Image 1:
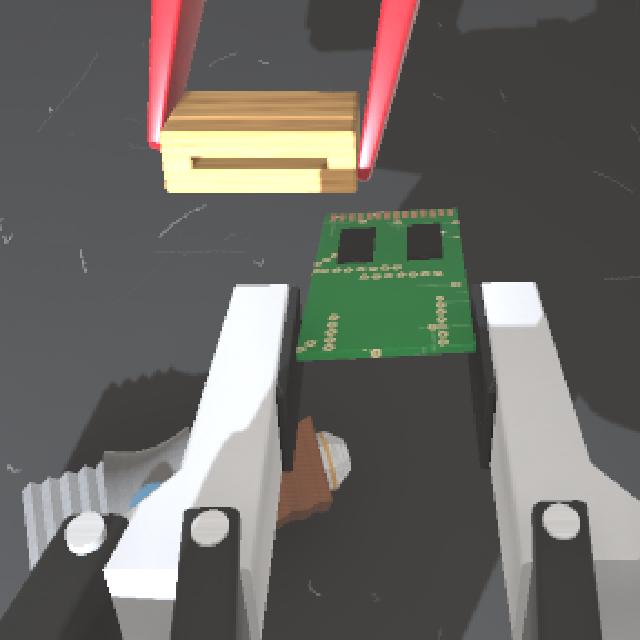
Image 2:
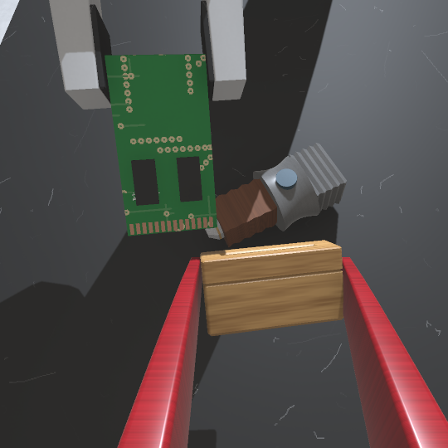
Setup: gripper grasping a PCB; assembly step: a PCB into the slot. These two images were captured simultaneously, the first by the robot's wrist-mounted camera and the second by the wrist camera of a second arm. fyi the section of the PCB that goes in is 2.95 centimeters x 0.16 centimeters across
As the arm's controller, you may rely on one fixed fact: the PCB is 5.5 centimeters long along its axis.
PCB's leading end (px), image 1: (391, 214)
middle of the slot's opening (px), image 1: (259, 163)
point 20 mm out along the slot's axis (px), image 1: (245, 209)
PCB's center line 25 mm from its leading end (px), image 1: (389, 267)
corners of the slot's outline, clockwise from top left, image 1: (190, 157), (326, 157), (327, 169), (192, 169)
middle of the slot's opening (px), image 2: (268, 249)
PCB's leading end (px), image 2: (173, 231)
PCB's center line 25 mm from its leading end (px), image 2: (166, 155)
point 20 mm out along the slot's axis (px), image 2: (263, 188)
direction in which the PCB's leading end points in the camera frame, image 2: [0.05, 0.97, 0.25]
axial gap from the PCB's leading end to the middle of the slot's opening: 0.0079 m
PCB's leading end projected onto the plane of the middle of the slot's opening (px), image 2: (176, 254)
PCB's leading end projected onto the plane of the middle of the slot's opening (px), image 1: (391, 196)
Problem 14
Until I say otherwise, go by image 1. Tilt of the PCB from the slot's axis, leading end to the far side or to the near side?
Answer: far side
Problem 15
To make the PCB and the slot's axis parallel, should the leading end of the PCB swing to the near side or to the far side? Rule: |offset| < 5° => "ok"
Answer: near side
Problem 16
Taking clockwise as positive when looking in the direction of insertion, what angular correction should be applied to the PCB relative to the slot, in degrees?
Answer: 4°
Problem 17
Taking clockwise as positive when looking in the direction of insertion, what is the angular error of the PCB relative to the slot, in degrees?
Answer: -4°
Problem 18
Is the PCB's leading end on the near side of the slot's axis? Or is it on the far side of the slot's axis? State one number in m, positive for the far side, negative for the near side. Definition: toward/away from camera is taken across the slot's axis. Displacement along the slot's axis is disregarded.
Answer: 0.0038
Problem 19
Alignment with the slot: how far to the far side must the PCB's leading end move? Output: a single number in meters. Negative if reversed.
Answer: -0.0038
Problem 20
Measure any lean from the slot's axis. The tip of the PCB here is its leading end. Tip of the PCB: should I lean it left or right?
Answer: Left.
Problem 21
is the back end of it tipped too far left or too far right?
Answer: left
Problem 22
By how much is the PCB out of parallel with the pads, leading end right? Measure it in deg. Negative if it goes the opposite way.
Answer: 1
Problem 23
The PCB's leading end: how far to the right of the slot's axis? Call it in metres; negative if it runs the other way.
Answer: 0.0312
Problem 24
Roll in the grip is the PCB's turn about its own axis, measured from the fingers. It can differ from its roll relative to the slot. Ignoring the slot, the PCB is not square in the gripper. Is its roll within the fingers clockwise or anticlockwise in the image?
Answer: Anticlockwise
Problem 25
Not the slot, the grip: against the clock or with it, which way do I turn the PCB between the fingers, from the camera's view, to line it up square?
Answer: with
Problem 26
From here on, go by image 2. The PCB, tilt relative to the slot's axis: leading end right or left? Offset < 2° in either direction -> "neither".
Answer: neither
